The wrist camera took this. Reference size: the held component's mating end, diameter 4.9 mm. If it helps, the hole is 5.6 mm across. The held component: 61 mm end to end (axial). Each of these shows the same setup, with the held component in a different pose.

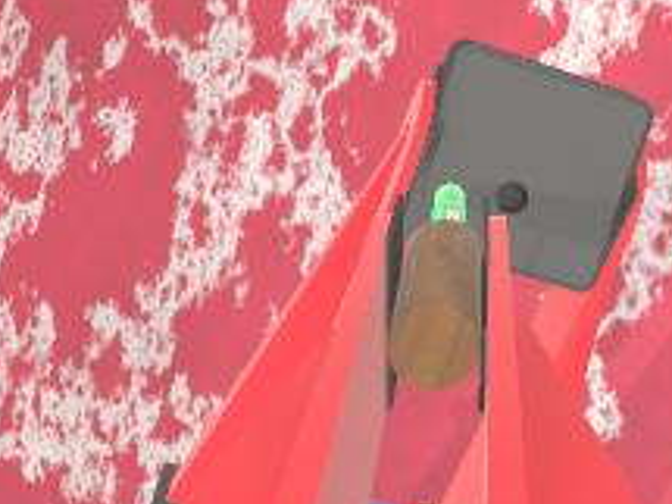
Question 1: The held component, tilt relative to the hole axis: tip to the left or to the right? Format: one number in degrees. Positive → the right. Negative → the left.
7
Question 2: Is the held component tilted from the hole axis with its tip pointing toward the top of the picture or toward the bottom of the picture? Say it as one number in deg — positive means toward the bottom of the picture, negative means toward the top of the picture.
-6
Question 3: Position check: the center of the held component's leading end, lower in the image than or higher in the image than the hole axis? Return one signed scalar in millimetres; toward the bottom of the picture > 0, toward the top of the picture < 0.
-1.1
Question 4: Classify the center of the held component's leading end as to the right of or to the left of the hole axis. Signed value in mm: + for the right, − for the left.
-10.9
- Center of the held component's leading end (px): (450,197)

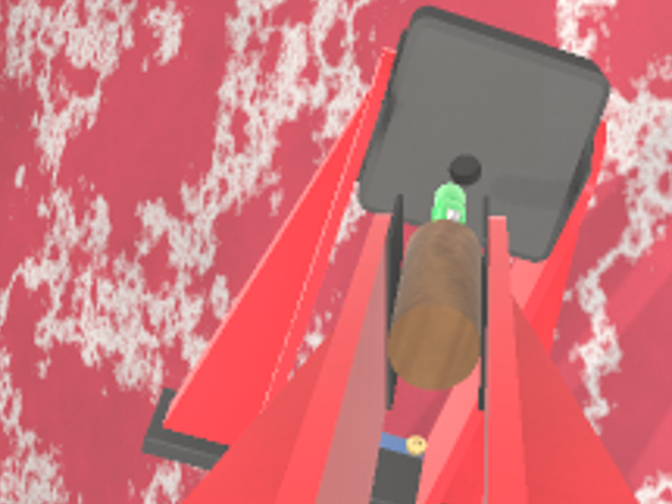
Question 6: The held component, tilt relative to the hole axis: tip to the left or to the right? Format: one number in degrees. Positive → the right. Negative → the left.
3
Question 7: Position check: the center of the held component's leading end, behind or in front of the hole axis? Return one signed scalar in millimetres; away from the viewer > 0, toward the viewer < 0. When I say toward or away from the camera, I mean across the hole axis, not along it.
2.0
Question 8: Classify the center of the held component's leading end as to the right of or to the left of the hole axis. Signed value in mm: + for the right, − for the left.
-2.9
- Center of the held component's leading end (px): (450,197)

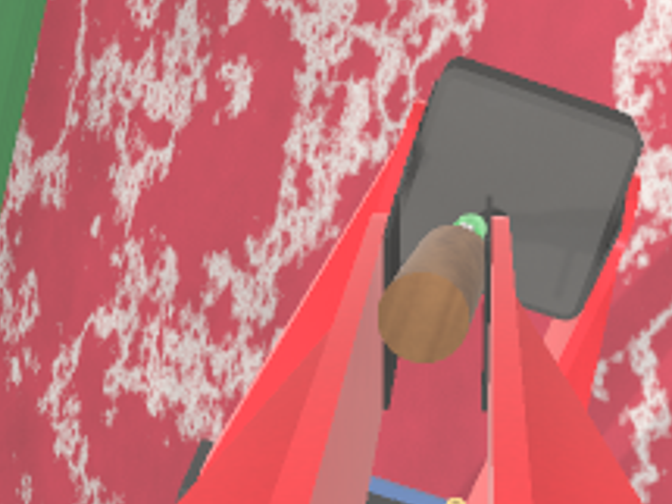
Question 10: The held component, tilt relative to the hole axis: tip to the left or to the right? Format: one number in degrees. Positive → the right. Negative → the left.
3
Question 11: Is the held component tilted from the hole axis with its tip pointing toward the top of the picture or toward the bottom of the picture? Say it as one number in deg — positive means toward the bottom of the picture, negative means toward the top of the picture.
5
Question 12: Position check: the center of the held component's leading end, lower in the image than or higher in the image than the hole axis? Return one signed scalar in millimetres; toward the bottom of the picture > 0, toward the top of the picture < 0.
0.0
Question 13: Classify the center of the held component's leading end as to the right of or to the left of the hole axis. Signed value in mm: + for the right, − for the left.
-3.5
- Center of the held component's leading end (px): (471,227)

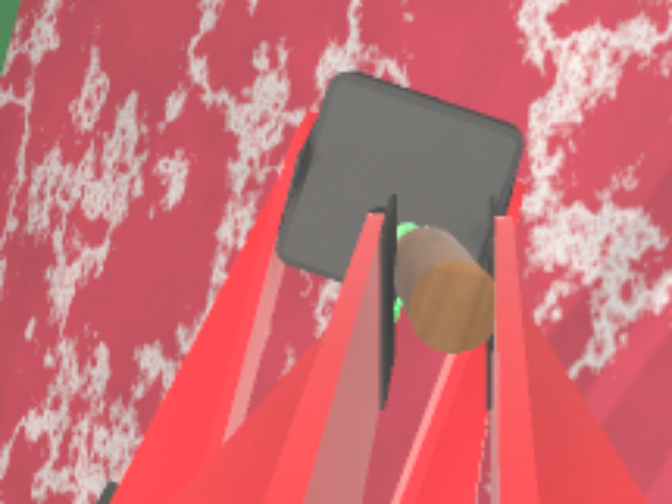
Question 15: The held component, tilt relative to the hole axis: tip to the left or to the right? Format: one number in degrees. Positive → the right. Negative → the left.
-9
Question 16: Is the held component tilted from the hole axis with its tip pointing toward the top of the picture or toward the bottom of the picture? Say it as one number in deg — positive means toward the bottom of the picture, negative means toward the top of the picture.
1
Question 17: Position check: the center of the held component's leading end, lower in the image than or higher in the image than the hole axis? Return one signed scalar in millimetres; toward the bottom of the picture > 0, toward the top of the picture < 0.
0.9
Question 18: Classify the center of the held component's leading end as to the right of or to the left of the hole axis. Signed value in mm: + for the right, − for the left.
5.2
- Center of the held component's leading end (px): (407,237)
